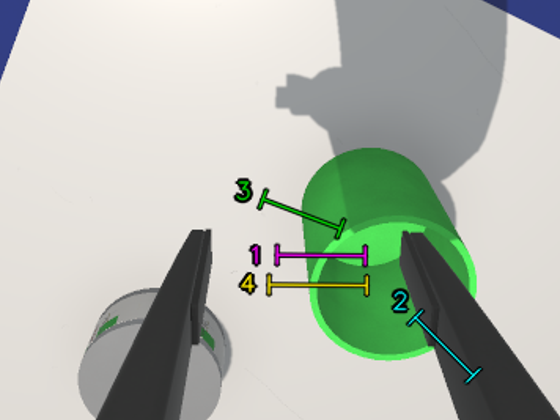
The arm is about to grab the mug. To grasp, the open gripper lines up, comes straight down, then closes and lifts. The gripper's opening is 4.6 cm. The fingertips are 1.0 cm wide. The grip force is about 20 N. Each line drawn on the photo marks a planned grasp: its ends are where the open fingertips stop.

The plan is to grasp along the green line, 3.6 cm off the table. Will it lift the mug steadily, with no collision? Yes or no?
Yes
